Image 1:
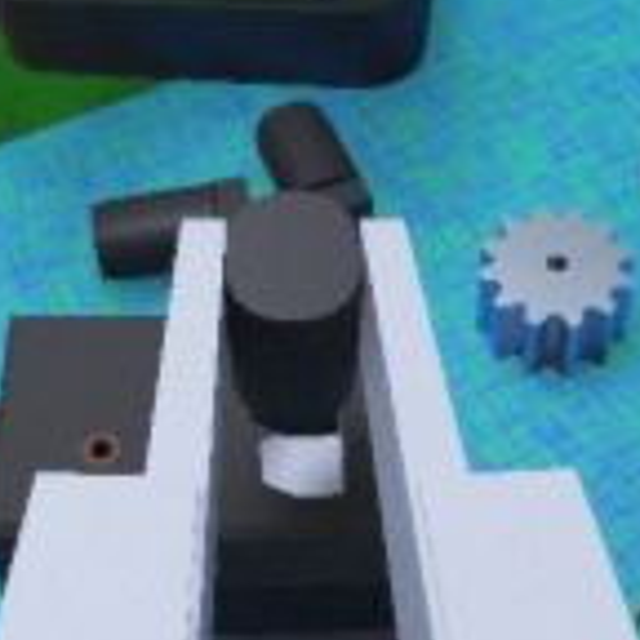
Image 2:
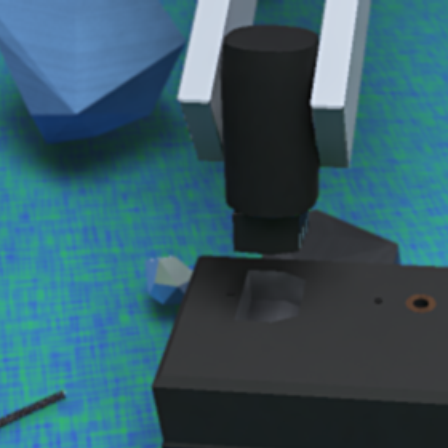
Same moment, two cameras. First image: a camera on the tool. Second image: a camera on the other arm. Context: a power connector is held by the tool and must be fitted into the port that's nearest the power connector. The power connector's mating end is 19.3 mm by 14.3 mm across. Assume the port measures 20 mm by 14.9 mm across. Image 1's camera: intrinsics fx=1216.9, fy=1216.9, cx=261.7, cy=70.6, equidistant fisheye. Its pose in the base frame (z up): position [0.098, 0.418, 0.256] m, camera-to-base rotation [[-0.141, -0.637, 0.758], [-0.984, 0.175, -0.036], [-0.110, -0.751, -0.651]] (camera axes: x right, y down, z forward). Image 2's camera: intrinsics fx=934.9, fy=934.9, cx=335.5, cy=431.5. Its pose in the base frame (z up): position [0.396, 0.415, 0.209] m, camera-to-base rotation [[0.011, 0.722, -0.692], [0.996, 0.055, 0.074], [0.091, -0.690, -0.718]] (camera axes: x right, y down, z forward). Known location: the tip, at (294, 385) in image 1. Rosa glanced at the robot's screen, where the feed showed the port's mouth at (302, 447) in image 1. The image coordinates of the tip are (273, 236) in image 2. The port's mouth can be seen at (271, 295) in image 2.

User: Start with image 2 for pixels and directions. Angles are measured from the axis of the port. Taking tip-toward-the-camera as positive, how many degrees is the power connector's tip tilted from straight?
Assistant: 9 degrees
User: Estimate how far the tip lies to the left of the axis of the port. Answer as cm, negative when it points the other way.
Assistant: -0.14
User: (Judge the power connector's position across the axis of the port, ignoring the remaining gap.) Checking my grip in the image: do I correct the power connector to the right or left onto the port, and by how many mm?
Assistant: Left, 1.4 mm
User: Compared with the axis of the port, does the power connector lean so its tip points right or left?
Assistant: left
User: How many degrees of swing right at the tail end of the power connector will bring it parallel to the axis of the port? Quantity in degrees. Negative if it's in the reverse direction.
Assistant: -4
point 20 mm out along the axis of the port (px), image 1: (305, 385)
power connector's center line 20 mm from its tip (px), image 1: (293, 331)
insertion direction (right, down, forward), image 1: [0.00, 0.76, 0.65]
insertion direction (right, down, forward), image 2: [0.02, 0.70, 0.71]
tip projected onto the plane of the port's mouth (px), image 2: (278, 299)
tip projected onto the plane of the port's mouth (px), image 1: (292, 441)
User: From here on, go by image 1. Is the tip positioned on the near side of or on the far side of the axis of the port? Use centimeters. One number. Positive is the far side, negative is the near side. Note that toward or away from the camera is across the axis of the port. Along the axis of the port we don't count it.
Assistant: 0.13
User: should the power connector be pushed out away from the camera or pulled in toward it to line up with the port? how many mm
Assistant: pulled in toward the camera, 1.3 mm
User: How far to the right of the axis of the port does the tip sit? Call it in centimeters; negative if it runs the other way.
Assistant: -0.19
